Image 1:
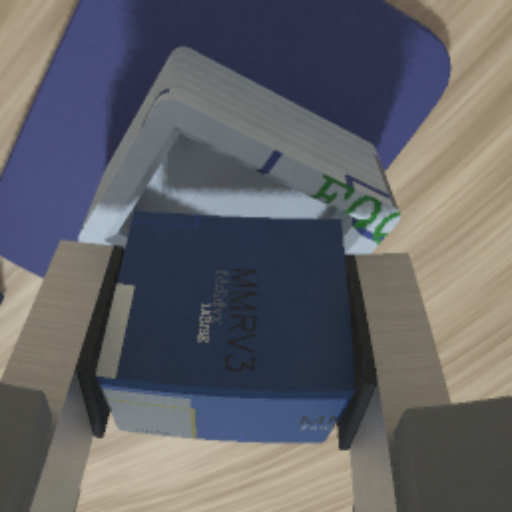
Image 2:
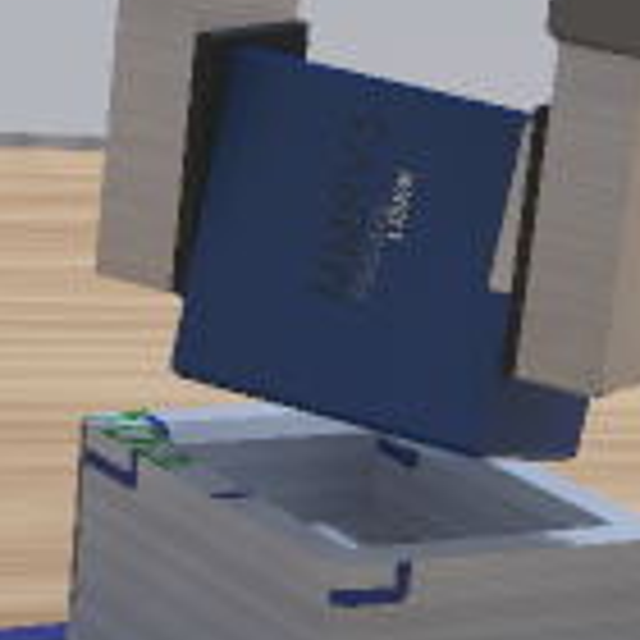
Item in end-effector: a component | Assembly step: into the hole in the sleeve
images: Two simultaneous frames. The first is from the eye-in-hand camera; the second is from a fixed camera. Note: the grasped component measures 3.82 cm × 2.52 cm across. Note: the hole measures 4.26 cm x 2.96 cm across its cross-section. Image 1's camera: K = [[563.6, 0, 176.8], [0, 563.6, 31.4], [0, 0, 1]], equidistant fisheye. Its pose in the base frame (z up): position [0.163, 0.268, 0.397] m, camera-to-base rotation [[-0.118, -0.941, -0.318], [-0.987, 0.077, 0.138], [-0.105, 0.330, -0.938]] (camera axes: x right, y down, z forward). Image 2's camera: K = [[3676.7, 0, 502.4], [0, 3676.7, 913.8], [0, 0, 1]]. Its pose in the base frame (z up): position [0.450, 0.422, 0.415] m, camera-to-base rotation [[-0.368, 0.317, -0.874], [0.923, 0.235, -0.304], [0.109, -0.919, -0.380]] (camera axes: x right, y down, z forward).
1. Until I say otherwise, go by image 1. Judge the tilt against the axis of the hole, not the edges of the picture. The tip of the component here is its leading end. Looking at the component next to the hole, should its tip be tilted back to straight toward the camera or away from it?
Its tip should be tilted back away from the camera.
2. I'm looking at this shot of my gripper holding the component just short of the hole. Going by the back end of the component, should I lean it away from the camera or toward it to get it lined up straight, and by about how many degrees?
Toward the camera, 12°
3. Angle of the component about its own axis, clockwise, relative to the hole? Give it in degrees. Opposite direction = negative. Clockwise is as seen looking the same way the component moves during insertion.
-29
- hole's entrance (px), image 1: (236, 235)
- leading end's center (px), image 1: (235, 253)
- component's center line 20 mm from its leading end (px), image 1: (229, 340)
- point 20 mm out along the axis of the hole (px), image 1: (234, 304)
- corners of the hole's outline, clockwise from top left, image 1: (178, 138), (360, 225), (282, 310), (115, 238)
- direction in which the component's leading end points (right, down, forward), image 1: [0.12, -0.52, 0.84]
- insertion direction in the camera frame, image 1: [0.11, -0.33, 0.94]
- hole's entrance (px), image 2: (369, 474)
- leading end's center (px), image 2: (373, 420)
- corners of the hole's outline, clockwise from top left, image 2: (157, 428), (379, 413), (589, 521), (357, 541)
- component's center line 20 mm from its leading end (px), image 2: (413, 239)
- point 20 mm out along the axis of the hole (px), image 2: (386, 295)
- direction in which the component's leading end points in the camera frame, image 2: [-0.22, 0.95, 0.20]
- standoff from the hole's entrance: 6.1 mm
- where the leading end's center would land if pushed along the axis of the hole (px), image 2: (367, 474)
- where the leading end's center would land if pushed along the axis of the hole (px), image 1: (236, 233)
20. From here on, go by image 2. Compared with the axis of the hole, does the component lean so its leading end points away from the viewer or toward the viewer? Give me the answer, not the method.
toward
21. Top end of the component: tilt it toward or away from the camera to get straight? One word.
toward
